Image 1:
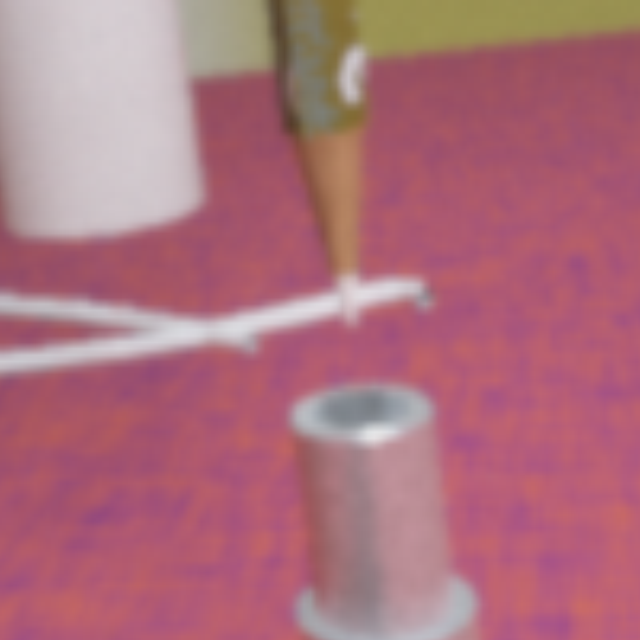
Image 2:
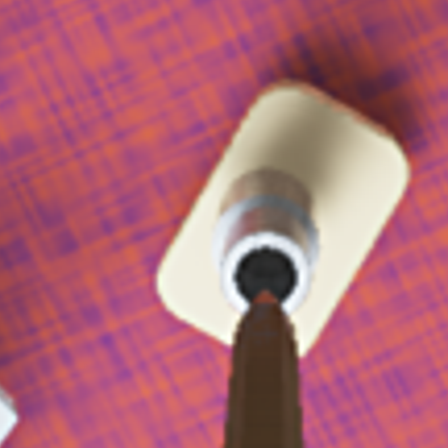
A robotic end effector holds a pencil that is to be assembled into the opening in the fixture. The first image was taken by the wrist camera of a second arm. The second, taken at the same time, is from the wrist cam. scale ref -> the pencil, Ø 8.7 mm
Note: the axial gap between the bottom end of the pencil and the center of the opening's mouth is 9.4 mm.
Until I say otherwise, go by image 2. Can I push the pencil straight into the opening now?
Yes. It's lined up and straight, so push it straight in.
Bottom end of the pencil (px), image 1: (350, 322)
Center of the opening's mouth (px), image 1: (360, 409)
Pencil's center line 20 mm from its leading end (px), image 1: (326, 132)
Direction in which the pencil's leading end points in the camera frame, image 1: [0.15, 0.98, 0.15]
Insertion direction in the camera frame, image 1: [0.15, 0.98, 0.15]
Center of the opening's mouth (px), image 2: (265, 277)
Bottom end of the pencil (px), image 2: (265, 292)
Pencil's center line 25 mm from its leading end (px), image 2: (265, 337)
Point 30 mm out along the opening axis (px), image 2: (265, 327)
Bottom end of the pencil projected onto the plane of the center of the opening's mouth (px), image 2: (265, 278)
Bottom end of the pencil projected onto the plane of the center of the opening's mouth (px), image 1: (361, 409)
